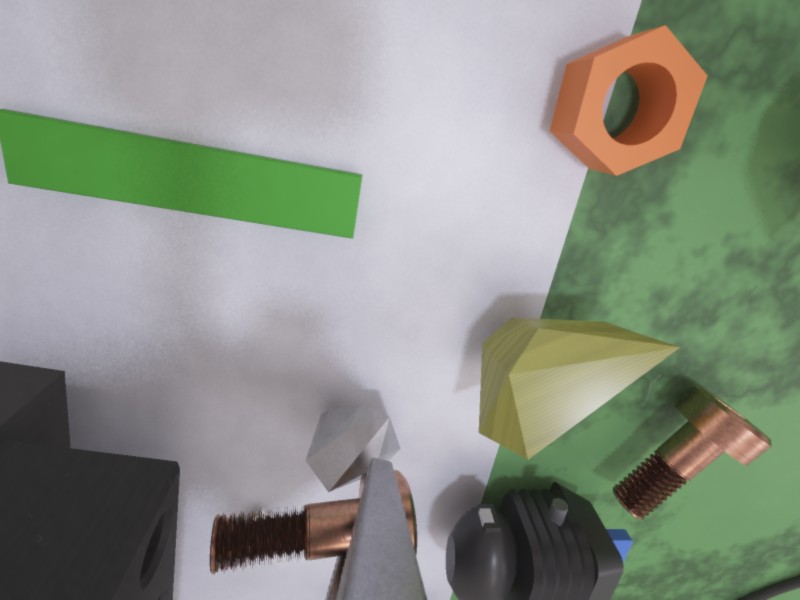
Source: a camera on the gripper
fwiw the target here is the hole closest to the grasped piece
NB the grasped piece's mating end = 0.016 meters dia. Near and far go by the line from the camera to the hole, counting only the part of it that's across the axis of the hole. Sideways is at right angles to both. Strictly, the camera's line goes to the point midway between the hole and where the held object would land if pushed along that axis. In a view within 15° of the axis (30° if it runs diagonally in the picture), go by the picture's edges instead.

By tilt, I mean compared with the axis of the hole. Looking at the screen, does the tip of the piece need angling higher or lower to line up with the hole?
Higher
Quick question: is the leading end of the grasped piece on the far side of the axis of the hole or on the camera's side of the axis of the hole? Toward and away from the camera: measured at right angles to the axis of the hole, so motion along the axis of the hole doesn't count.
camera's side
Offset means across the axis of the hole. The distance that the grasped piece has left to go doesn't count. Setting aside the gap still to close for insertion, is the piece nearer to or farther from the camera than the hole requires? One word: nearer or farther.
nearer
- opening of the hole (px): x=157, y=546
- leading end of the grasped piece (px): x=213, y=543
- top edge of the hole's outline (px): x=168, y=513
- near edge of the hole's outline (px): x=149, y=546
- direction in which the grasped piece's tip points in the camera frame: [-0.96, -0.02, -0.27]
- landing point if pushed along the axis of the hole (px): x=153, y=537
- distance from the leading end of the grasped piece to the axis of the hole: 8.5 mm
